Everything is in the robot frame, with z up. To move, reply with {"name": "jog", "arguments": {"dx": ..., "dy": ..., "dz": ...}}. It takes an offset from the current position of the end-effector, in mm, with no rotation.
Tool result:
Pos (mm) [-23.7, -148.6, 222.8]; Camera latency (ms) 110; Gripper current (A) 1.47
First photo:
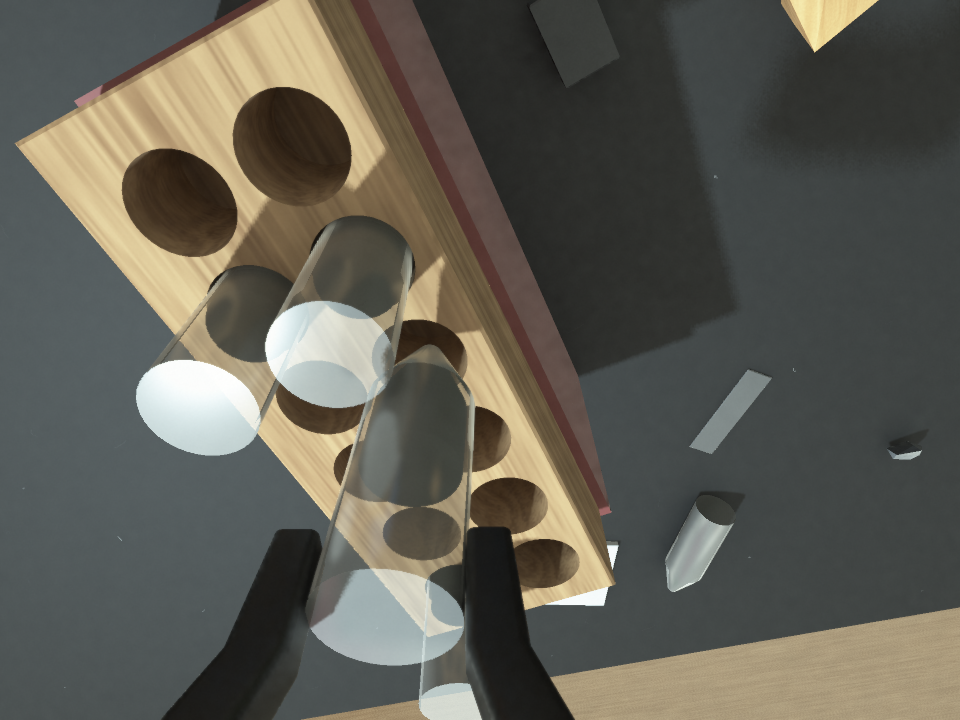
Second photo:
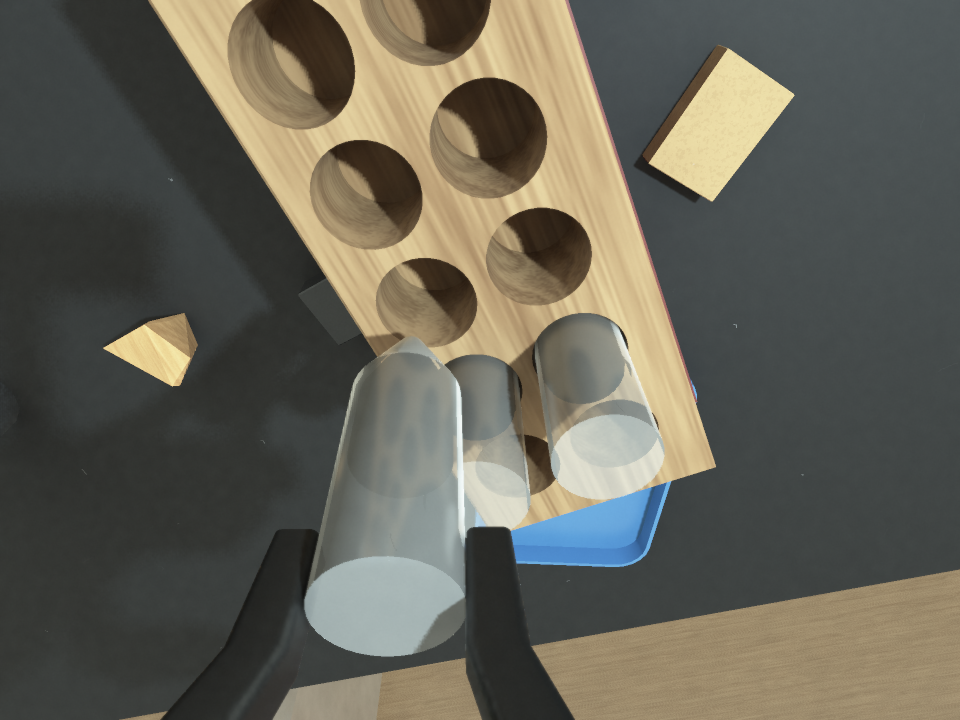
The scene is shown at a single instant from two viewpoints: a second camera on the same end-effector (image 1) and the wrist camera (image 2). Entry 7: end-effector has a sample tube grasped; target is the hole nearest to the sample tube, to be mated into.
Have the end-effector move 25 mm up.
{"name": "jog", "arguments": {"dx": 0.0, "dy": 0.0, "dz": 25.0}}
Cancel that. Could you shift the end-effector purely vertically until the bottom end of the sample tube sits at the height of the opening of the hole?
{"name": "jog", "arguments": {"dx": 0.0, "dy": 0.0, "dz": -9.1}}
